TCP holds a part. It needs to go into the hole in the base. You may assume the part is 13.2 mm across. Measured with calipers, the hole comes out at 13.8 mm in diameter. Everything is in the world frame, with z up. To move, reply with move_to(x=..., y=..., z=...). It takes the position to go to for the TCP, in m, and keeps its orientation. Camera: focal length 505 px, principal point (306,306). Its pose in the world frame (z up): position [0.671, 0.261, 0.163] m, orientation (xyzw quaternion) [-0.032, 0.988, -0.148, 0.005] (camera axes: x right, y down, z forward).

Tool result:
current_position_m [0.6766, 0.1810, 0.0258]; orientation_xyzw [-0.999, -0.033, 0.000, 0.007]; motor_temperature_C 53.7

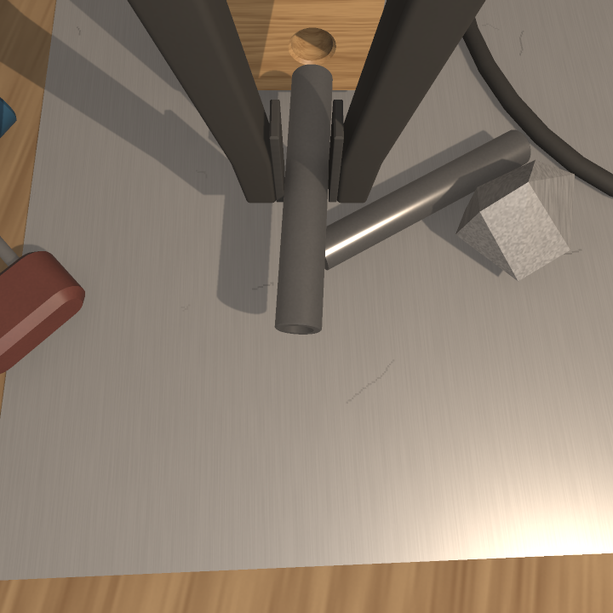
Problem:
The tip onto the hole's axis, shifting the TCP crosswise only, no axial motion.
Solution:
move_to(x=0.6766, y=0.1810, z=0.0258)
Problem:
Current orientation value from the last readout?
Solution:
[-0.999, -0.033, 0.000, 0.007]
